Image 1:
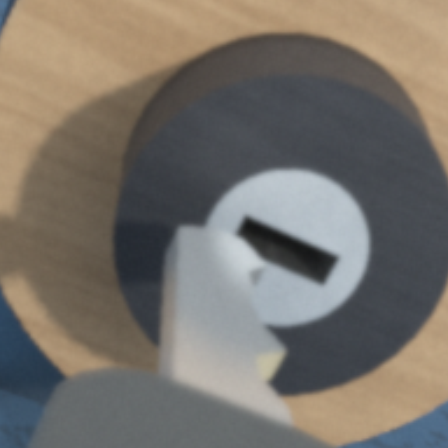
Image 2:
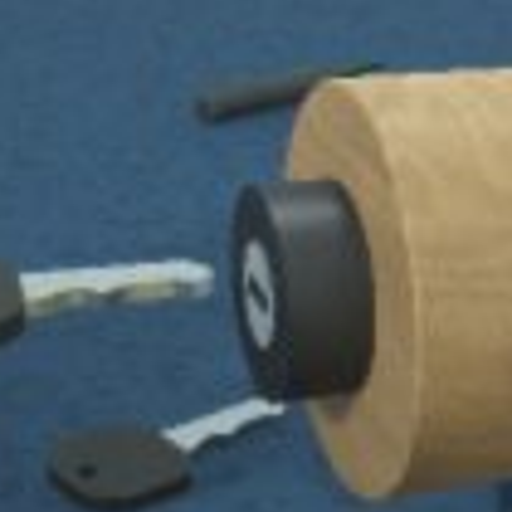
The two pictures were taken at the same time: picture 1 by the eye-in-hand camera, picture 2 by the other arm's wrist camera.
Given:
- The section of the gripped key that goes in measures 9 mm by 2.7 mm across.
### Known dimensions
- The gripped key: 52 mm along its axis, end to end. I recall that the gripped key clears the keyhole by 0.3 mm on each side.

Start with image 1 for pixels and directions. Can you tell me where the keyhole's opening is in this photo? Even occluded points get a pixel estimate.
x=285, y=250
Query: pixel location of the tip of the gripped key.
x=221, y=247
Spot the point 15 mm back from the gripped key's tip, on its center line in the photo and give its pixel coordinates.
x=224, y=335
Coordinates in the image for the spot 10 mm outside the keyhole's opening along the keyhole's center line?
x=292, y=303
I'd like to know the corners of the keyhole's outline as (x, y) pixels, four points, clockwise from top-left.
x=245, y=214, x=340, y=256, x=323, y=286, x=229, y=245
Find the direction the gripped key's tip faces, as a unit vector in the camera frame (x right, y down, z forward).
[-0.02, -0.62, 0.79]
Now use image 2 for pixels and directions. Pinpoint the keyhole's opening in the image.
x=258, y=294
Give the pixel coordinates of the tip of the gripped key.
x=210, y=279
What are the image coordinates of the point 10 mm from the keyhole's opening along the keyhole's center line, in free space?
x=189, y=301
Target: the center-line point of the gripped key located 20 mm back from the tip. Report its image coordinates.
x=72, y=291
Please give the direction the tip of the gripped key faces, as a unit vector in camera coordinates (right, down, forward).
[0.91, -0.06, 0.40]
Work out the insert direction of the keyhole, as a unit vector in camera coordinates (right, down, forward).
[0.91, -0.06, 0.40]
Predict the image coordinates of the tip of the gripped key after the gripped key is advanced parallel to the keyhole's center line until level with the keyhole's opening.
x=246, y=275
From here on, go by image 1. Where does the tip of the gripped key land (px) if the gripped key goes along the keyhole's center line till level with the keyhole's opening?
x=221, y=220
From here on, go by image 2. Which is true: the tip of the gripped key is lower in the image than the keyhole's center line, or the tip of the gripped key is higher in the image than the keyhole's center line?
higher
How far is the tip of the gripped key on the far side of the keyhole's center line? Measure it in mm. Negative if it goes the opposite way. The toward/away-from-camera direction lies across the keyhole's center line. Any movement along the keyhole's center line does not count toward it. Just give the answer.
+5.8
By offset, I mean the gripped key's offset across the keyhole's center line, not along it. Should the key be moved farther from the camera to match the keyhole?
No
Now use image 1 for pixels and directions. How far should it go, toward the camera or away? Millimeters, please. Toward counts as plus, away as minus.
-3.5 mm
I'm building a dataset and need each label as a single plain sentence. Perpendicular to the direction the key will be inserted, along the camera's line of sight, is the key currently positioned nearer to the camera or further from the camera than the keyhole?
It is positioned nearer to the camera.
